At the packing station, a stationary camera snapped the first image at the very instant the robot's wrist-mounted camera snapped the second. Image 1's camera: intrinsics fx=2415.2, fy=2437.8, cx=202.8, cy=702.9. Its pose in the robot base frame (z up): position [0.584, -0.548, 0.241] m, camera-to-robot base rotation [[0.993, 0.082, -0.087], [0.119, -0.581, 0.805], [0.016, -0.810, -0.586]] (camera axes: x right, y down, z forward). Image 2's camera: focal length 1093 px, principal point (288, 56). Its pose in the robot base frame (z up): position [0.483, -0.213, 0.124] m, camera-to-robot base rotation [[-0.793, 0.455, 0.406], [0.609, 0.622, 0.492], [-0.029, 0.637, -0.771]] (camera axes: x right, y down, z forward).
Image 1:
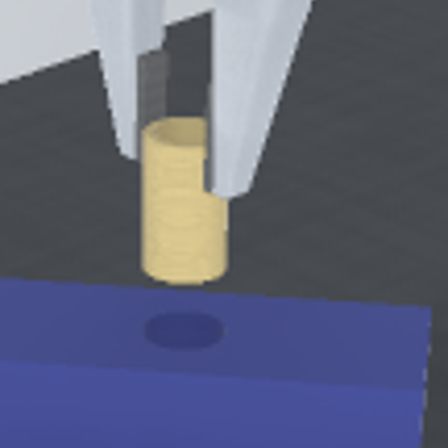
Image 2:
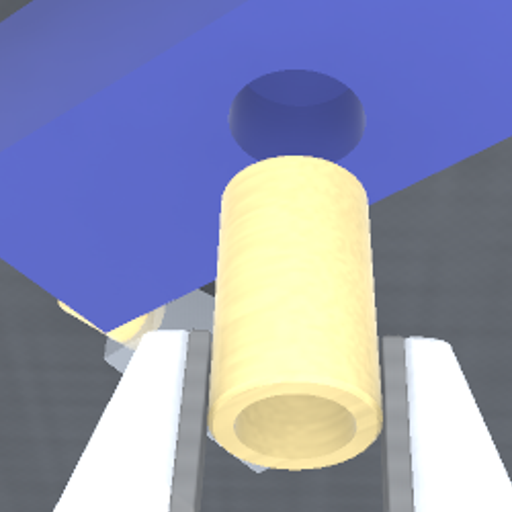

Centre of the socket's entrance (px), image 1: (184, 330)
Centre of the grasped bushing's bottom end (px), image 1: (184, 265)
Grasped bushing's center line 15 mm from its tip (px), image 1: (185, 187)
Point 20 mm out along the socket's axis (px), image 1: (185, 229)
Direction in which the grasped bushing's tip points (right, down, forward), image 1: [-0.01, 0.83, 0.56]
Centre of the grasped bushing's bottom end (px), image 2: (294, 206)
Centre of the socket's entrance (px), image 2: (296, 121)
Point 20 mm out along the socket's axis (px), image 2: (292, 259)
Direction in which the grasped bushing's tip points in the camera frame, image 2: [0.00, -0.66, 0.75]
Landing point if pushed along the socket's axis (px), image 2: (297, 121)
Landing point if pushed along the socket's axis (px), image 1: (183, 330)
